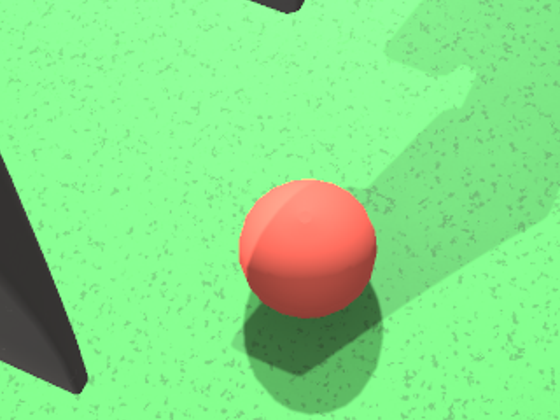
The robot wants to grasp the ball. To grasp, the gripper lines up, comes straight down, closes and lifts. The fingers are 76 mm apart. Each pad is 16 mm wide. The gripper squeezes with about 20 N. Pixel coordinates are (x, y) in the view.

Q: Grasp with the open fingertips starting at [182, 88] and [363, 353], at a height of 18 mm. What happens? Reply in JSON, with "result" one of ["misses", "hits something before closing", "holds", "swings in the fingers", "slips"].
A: {"result": "holds"}
